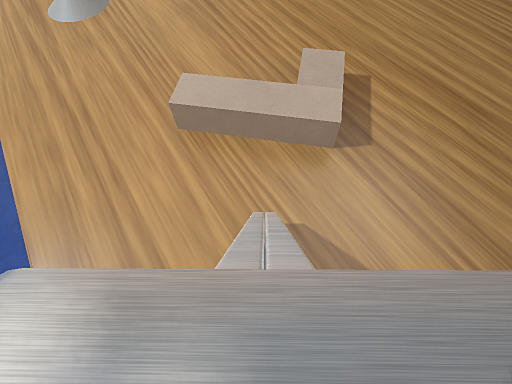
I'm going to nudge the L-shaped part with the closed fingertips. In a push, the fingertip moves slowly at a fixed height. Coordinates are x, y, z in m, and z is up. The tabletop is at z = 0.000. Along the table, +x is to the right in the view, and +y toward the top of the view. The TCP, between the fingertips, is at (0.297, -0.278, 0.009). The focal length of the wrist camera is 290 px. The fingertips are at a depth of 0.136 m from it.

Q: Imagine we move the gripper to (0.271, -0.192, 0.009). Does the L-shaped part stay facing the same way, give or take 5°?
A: No
